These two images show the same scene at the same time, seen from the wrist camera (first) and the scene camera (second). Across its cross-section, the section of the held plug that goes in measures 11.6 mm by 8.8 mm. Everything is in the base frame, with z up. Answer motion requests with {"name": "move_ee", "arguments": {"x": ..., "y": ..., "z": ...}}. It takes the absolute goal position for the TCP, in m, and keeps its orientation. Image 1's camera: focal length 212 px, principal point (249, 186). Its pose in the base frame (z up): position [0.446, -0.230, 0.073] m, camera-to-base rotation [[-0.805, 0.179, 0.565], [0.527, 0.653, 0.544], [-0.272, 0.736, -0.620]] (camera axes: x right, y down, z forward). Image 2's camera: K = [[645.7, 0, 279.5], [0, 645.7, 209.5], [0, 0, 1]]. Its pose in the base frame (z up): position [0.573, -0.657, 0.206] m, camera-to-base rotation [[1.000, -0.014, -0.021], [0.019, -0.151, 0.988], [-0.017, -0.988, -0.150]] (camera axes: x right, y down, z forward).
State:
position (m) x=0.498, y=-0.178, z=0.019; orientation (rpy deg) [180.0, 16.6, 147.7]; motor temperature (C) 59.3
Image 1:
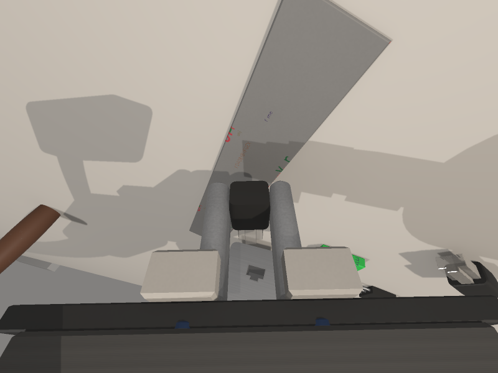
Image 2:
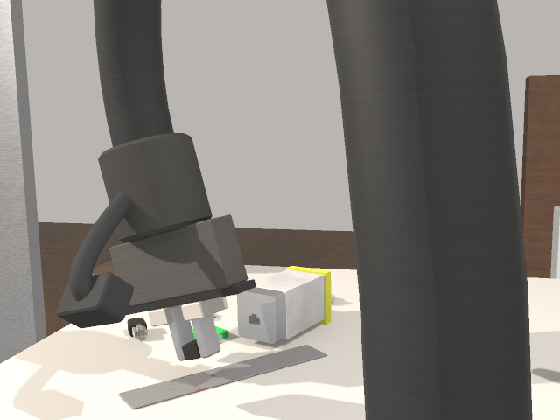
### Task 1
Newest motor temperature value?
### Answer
59.3 C
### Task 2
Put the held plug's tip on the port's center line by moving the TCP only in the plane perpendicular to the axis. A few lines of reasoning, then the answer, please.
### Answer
Now at x=0.498, y=-0.178, z=0.019
Move by x=-0.003, y=0.002, z=0.000
x: 0.498 - 0.003 = 0.495
y: -0.178 + 0.002 = -0.176
z: 0.019 + 0.000 = 0.019
Answer: {"name": "move_ee", "arguments": {"x": 0.495, "y": -0.176, "z": 0.019}}
